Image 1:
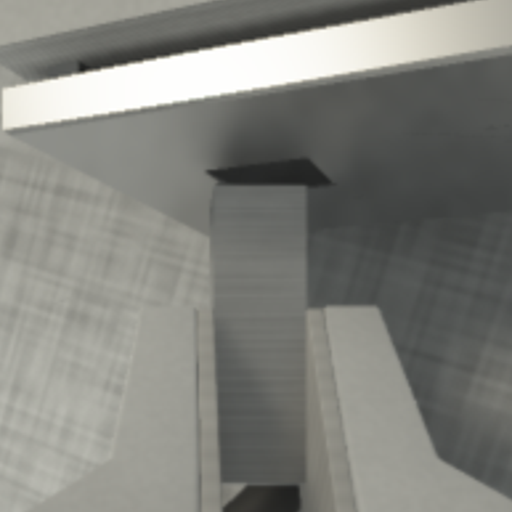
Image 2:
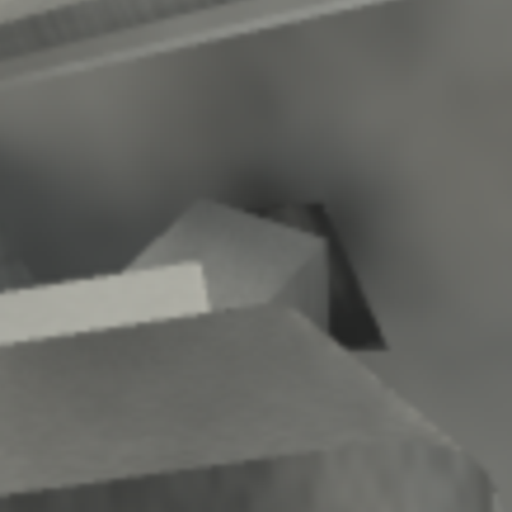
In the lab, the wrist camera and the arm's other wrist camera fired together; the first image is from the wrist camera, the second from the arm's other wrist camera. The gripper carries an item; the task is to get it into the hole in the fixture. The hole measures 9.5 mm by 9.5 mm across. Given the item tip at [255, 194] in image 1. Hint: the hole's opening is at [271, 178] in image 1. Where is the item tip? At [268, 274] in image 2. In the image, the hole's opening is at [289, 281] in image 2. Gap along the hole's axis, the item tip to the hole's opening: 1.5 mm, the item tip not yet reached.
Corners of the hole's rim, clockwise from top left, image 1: [205, 171], [306, 158], [334, 185], [241, 195]
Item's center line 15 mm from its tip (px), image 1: [255, 352]
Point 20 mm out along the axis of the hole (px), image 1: [271, 390]
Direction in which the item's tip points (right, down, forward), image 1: [0.00, -1.00, 0.01]
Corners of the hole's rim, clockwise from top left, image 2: [197, 218], [321, 205], [384, 346], [261, 348]
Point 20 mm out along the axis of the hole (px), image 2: [80, 499]
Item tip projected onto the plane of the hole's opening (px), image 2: [282, 259]
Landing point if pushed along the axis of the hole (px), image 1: [255, 179]
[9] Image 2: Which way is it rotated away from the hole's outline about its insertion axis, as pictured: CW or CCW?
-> CW
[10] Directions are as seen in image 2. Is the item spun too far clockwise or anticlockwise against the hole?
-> clockwise
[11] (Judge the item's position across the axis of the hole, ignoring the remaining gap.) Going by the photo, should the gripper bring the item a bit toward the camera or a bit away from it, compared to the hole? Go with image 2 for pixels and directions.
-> A bit away from the camera, 1 mm.
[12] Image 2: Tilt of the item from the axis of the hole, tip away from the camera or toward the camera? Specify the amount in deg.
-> 0°
